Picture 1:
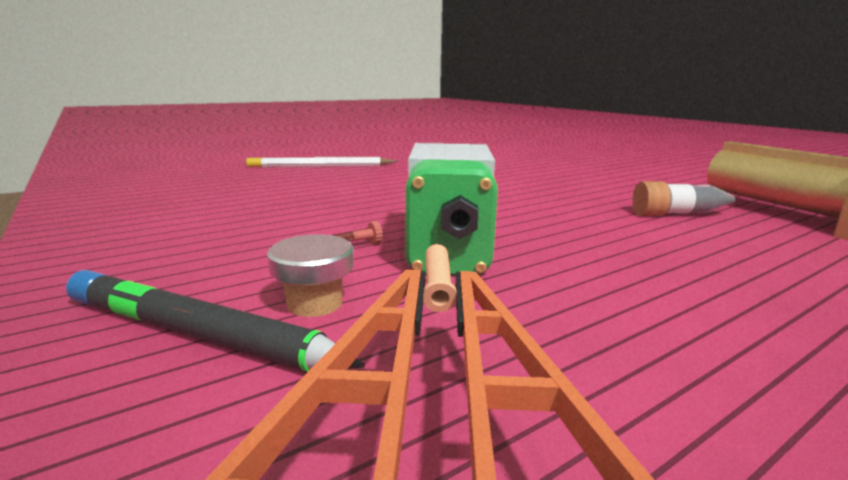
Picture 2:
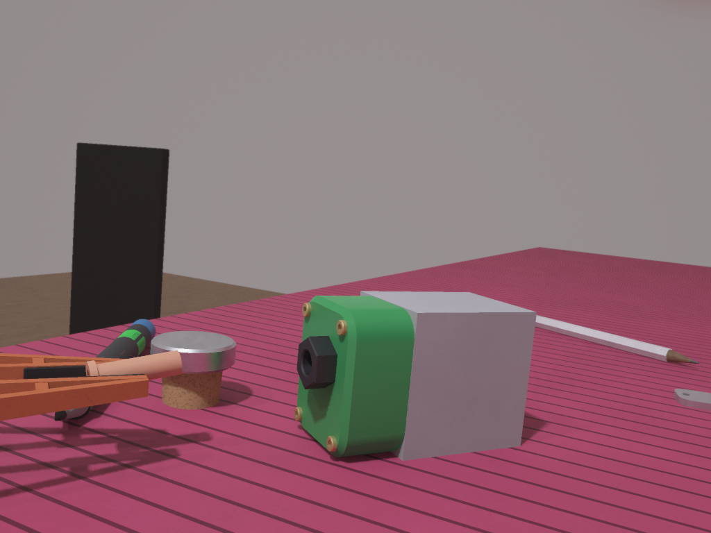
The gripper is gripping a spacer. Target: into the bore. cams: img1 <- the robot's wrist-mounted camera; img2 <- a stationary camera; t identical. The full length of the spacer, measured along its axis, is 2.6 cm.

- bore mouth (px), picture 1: (459, 219)
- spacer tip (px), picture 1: (436, 254)
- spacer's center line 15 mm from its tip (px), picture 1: (438, 278)
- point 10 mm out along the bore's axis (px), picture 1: (460, 227)
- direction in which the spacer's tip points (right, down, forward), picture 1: [-0.01, -0.46, 0.89]
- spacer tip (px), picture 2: (178, 362)
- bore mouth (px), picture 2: (306, 362)
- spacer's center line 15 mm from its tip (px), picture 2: (127, 371)
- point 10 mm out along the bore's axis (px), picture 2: (276, 364)
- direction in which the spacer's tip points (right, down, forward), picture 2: [0.86, -0.12, 0.49]
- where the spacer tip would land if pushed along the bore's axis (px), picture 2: (295, 357)
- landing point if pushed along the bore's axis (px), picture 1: (438, 220)
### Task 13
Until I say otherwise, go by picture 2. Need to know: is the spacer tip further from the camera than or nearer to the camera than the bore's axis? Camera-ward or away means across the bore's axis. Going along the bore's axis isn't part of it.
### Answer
further
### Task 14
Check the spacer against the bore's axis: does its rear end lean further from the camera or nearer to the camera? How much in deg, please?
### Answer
nearer, 1°
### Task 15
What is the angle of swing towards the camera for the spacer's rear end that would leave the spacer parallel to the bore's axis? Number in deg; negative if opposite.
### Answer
-1
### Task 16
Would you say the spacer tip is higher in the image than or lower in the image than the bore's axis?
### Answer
higher
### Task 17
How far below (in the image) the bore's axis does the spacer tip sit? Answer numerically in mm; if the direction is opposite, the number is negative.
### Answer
-1.8
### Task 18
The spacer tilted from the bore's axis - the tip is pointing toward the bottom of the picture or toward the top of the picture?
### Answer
up
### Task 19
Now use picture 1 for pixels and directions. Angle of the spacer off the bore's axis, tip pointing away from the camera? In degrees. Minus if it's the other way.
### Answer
-8
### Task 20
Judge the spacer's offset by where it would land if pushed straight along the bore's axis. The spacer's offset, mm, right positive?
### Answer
-8.7 mm
